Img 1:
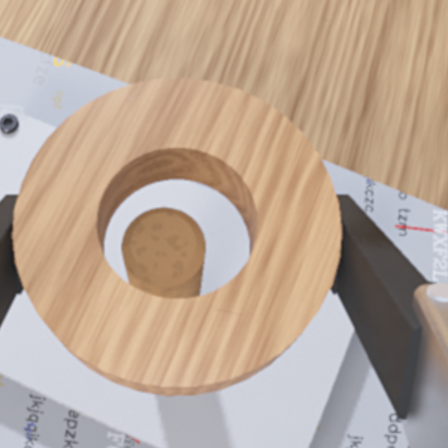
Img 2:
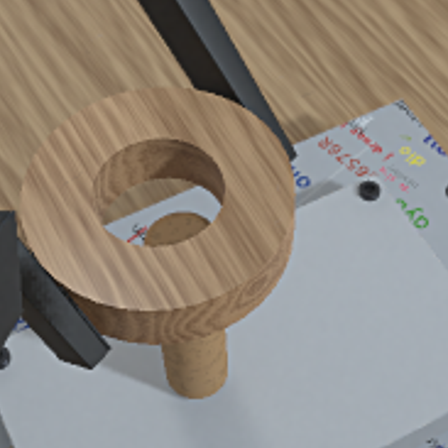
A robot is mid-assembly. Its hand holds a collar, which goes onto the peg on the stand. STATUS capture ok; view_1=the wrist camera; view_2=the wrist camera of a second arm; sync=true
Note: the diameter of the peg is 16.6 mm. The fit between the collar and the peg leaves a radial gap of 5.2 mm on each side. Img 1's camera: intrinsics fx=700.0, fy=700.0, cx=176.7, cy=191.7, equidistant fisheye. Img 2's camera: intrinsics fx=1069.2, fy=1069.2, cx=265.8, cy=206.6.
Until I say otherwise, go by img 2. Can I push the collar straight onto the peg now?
Yes. It's lined up and straight, so guide it straight on.
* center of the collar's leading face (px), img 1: (177, 246)
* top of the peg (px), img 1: (163, 243)
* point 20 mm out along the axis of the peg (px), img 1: (161, 205)
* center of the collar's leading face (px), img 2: (163, 229)
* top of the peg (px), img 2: (180, 237)
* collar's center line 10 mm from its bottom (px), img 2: (159, 202)
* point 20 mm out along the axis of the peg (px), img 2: (174, 183)
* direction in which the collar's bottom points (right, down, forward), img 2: [0.00, 0.57, 0.82]
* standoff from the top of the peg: 4.5 mm
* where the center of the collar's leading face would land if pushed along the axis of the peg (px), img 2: (165, 240)
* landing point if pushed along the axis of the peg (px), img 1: (177, 253)
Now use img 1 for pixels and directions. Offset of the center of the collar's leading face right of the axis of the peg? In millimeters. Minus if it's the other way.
2.6
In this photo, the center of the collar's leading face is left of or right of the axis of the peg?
right
